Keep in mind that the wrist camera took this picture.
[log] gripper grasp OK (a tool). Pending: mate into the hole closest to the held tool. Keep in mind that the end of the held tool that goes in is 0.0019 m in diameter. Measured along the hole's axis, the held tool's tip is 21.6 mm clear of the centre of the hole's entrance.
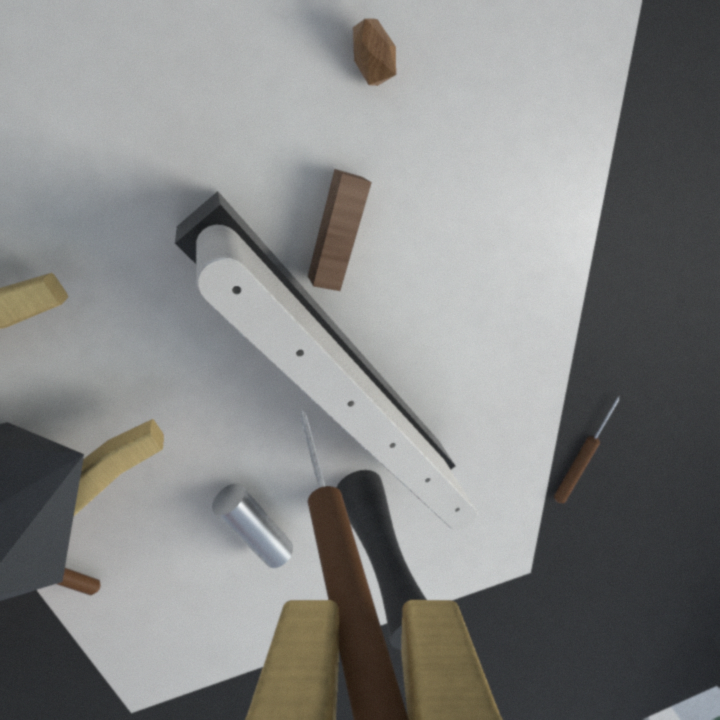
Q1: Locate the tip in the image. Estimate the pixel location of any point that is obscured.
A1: (302, 410)
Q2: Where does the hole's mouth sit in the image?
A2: (300, 353)
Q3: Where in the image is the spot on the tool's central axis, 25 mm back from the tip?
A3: (316, 468)
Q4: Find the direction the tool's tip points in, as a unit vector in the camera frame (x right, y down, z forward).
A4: [-0.25, -0.50, 0.83]
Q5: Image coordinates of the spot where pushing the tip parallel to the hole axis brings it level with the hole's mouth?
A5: (290, 373)
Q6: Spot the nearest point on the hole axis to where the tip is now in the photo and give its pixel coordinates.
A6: (313, 388)
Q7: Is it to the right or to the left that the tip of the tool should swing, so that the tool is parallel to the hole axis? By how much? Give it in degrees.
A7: 2° left
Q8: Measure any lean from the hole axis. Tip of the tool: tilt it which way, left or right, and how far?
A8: 2° to the left
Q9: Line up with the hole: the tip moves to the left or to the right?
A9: right
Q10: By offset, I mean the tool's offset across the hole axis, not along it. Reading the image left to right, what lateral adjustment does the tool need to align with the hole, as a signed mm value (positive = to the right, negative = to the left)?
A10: +5.3 mm
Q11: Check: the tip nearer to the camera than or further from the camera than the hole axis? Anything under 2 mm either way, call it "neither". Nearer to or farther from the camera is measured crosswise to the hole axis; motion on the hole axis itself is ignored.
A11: further
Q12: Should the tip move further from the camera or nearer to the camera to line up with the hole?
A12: nearer
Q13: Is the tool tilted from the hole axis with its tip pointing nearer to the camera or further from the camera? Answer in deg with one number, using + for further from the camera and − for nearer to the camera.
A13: 1
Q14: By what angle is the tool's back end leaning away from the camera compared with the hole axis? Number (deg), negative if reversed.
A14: -1
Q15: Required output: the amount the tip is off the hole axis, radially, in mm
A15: 8.4
